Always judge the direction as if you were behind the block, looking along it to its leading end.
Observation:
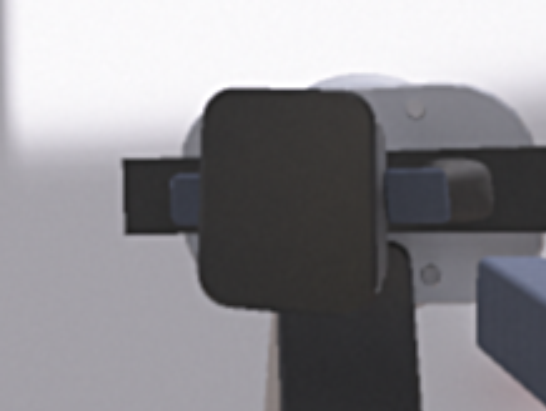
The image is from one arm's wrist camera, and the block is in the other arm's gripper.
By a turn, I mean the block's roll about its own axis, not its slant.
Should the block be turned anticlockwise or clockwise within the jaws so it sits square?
Clockwise
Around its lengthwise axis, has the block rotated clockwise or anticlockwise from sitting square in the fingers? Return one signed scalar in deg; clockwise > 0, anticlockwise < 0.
-4.4
